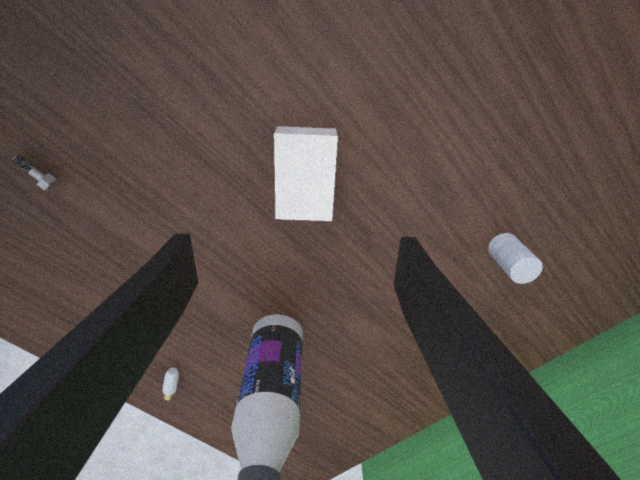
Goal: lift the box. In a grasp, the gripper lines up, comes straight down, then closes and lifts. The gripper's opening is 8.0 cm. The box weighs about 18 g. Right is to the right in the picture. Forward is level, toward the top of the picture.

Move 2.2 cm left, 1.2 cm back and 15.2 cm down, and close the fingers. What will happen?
A finger hits the box on the way in.
